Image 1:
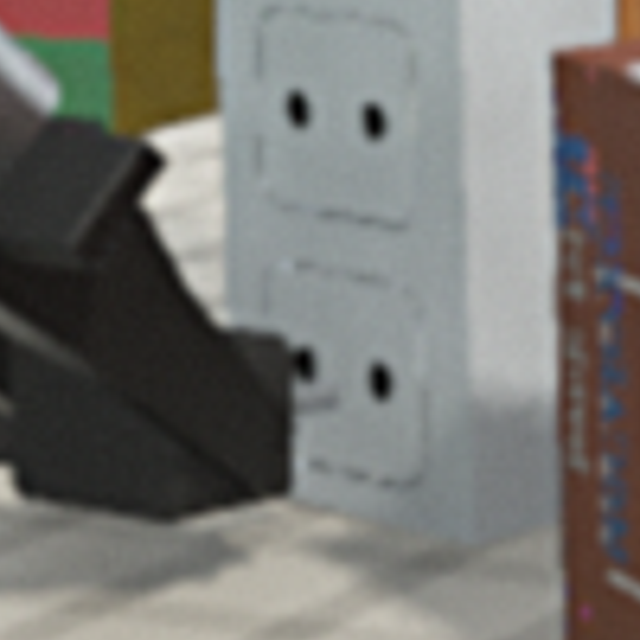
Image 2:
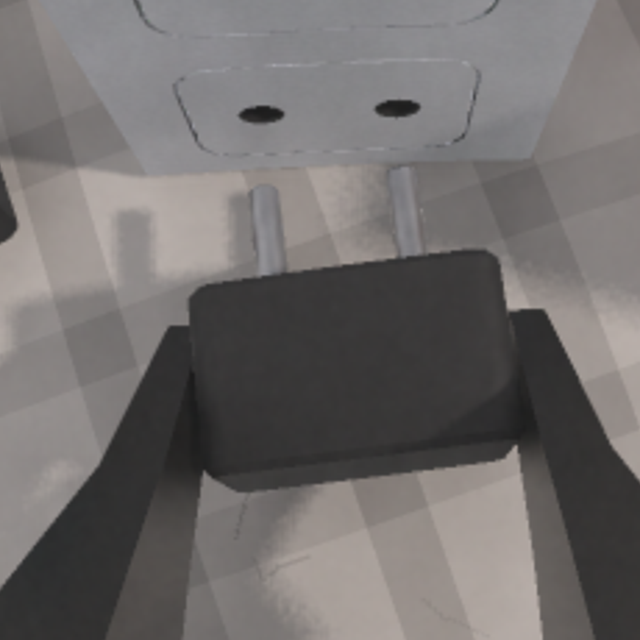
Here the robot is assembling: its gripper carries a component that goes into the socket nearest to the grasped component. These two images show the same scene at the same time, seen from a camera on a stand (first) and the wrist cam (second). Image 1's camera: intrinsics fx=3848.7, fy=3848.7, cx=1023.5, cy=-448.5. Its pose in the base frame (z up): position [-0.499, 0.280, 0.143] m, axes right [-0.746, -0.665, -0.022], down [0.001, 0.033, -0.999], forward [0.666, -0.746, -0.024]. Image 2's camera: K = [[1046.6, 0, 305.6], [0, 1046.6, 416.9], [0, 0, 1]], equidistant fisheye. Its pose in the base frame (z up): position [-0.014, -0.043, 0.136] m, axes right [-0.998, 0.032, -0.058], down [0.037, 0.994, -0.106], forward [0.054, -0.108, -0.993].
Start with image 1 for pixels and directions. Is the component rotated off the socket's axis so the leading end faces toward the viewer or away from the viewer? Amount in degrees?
Away, 6°

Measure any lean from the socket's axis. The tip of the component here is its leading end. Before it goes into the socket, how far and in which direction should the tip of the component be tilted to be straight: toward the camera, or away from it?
6° toward the camera

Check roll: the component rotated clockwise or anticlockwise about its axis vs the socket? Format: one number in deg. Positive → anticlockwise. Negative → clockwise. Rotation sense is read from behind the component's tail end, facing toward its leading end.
2

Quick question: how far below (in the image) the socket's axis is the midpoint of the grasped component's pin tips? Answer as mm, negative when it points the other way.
0

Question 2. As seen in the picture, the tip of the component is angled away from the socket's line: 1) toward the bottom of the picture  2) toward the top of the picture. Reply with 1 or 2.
1

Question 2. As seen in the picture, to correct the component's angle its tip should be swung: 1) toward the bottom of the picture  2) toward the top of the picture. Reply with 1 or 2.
2
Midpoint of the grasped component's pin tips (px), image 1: [291, 388]
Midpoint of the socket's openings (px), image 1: [342, 373]
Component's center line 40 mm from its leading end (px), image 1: [88, 428]
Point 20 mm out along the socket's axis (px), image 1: [239, 398]
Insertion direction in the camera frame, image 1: [0.67, -0.03, 0.75]
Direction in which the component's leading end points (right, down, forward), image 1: [0.60, 0.02, 0.80]
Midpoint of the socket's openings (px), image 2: [329, 111]
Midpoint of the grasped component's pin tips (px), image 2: [331, 179]
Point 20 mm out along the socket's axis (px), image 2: [334, 248]
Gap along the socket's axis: 10 mm
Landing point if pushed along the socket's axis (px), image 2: [328, 112]
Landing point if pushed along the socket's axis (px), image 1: [341, 375]
